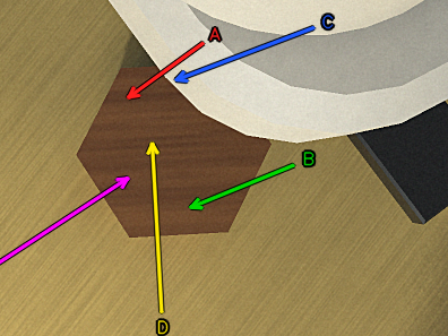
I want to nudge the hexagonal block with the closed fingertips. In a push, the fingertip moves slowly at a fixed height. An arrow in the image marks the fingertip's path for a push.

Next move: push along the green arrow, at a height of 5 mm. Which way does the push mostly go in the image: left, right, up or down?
left

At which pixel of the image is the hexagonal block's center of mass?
(170, 152)

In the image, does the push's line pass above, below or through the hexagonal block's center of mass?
Below it

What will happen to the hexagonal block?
It slides, and turns clockwise by about 25° (seen from above).
